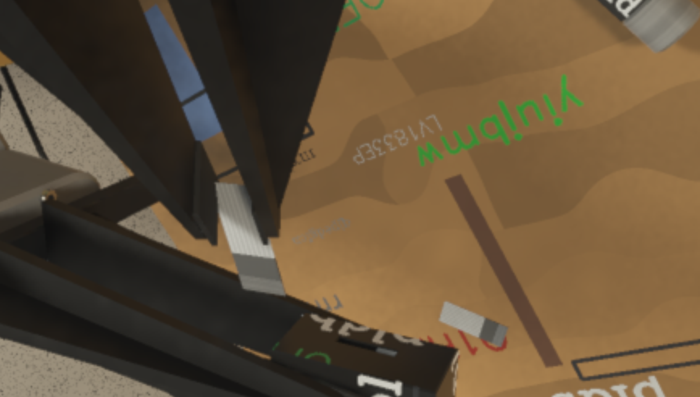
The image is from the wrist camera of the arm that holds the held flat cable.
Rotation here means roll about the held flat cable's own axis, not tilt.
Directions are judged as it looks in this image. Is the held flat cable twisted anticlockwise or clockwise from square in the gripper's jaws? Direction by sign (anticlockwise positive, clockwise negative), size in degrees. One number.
-29
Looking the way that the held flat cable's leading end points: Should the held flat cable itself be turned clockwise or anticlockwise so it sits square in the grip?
anticlockwise
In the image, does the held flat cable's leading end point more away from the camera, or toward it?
away
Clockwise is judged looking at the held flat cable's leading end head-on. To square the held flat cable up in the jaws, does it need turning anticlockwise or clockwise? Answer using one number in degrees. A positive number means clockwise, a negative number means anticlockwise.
29
